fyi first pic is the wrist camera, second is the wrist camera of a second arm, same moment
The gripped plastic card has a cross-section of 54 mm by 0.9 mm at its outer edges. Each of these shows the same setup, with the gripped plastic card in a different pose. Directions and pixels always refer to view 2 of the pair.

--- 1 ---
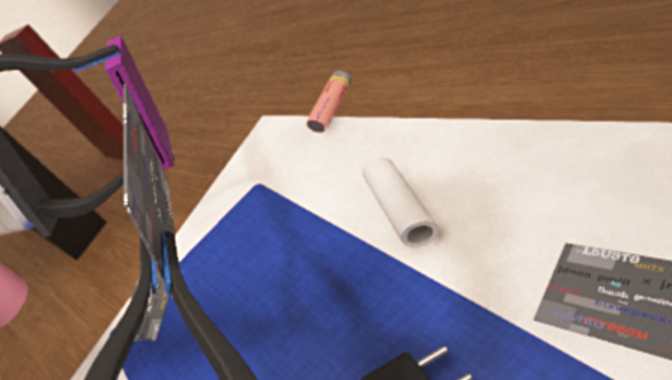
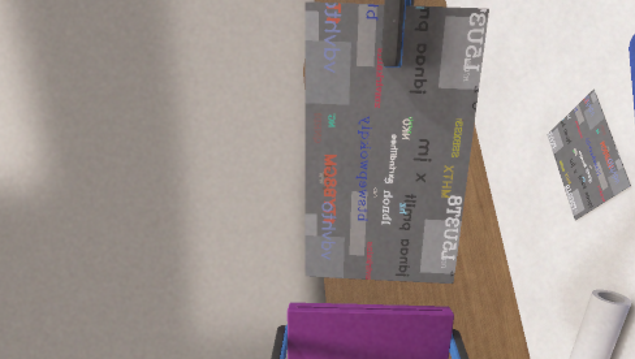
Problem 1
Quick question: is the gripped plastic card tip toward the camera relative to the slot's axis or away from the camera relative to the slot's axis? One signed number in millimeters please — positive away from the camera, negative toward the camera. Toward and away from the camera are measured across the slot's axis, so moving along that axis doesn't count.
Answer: 1.3

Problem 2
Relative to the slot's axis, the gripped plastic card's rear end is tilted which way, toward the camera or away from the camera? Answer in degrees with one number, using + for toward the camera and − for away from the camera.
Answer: 0

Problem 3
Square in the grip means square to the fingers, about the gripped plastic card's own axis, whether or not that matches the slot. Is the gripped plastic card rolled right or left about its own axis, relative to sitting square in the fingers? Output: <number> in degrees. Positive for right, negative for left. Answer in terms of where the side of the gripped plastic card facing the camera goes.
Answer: 23

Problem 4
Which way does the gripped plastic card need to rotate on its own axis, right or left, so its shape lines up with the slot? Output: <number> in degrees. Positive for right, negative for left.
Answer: 4

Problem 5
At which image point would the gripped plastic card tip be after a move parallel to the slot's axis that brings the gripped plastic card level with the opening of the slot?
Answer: (377, 307)

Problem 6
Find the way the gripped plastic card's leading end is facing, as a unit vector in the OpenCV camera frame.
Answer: [-0.04, 0.94, 0.34]

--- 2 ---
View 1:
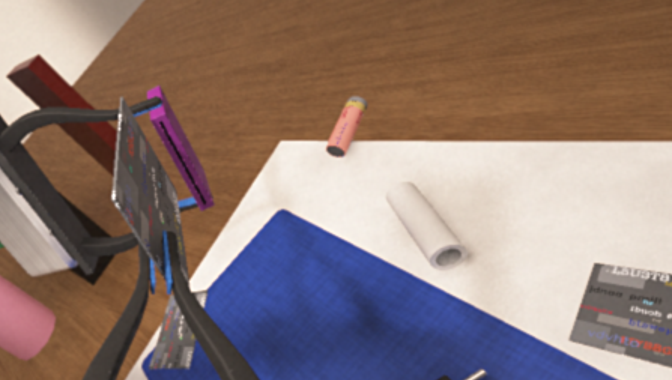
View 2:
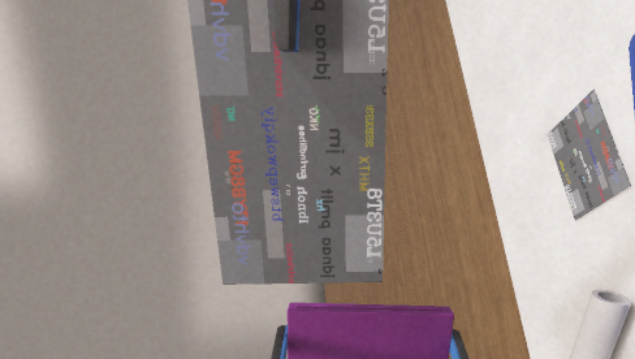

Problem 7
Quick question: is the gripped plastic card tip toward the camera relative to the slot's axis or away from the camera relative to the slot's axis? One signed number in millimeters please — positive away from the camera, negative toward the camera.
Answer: -8.2

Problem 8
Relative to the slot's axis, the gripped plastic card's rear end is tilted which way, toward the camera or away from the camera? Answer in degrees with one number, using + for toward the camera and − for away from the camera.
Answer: 0

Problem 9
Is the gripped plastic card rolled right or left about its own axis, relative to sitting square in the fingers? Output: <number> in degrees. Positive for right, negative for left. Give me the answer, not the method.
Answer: 30

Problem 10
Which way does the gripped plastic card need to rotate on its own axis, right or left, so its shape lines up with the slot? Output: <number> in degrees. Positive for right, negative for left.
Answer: 0

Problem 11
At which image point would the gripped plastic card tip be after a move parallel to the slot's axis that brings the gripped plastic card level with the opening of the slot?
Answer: (303, 315)

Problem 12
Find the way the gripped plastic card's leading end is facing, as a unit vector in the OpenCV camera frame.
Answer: [0.00, 0.94, 0.35]
